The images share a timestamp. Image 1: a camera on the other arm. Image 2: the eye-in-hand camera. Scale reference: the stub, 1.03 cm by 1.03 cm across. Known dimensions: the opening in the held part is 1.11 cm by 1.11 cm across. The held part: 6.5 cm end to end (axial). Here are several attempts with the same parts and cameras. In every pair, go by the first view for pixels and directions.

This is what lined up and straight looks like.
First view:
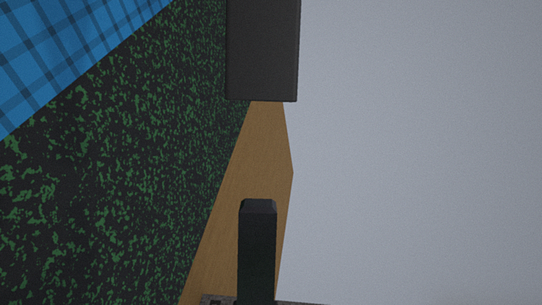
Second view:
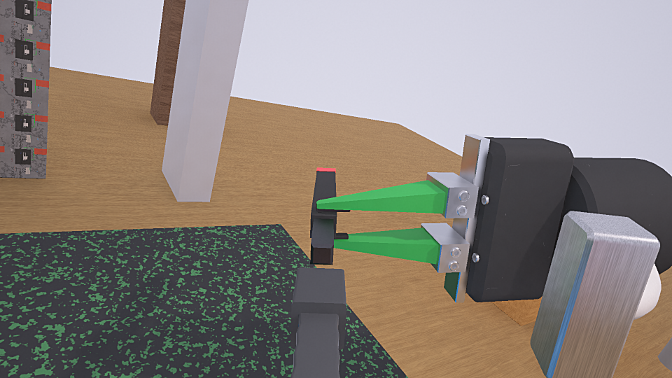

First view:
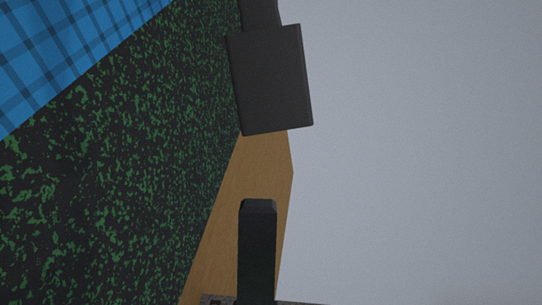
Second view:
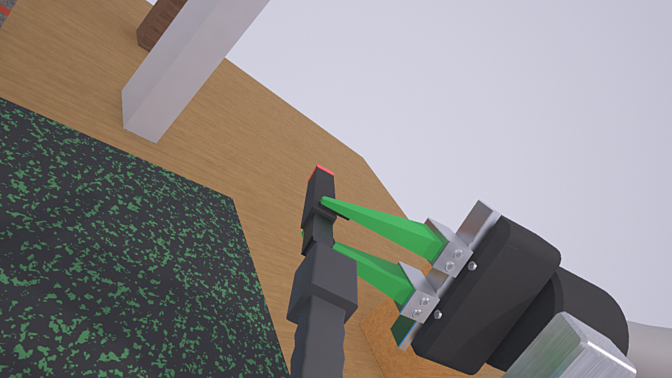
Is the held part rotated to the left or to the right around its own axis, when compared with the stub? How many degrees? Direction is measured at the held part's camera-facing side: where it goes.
1° left

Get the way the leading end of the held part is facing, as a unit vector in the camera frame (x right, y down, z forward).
[0.16, 0.97, 0.19]

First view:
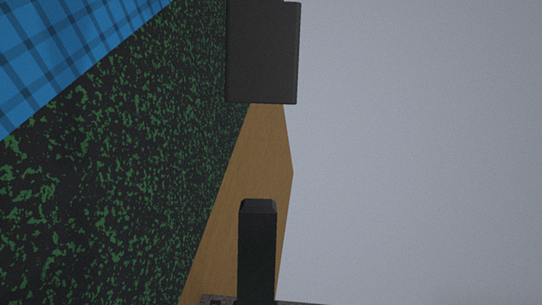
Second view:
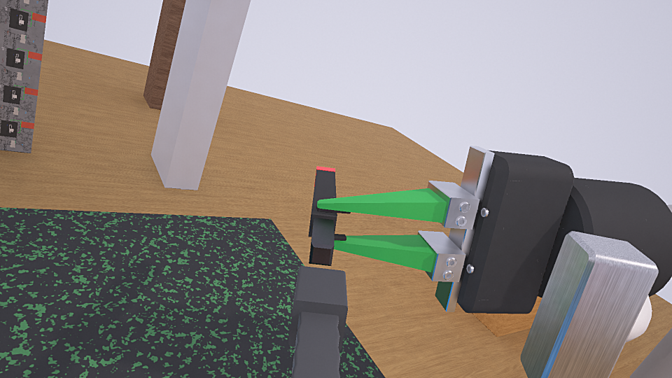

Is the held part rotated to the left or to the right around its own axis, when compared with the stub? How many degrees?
0°

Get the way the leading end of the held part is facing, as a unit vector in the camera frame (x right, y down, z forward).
[-0.04, 0.99, 0.14]

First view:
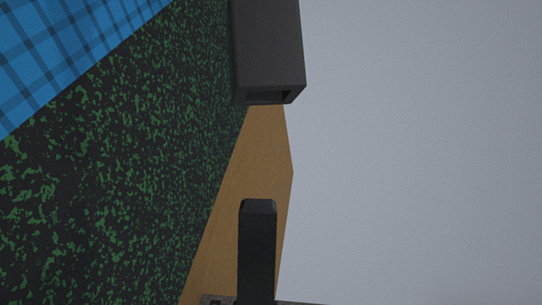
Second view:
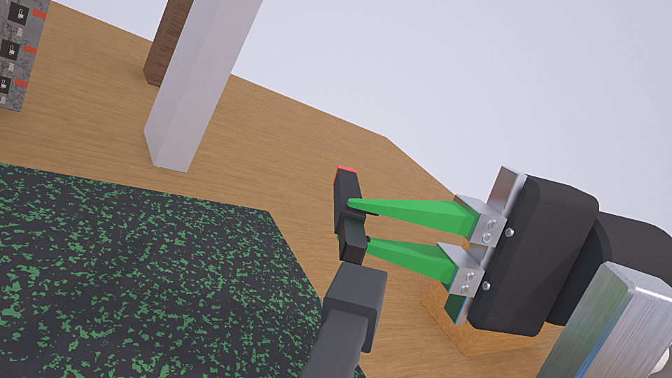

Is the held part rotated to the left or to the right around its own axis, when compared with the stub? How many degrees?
9° right

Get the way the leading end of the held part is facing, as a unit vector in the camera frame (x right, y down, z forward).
[0.08, 0.99, -0.10]
